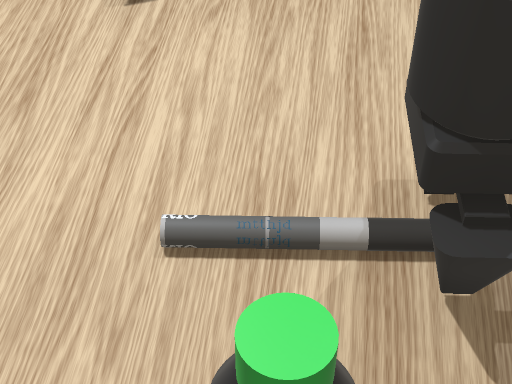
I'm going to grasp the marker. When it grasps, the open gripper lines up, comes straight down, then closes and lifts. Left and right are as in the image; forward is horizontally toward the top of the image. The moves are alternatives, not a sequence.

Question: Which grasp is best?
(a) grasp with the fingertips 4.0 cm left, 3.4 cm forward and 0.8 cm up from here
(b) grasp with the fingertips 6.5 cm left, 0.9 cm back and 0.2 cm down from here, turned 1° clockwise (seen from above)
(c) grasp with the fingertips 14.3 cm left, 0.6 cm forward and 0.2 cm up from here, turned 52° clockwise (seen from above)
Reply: (b)
